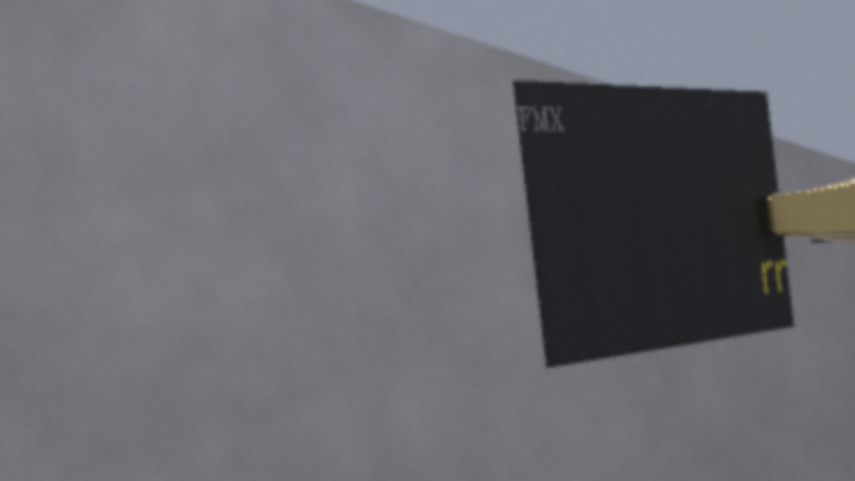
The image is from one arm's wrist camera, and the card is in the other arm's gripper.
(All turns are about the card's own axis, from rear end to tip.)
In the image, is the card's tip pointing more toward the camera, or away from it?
toward
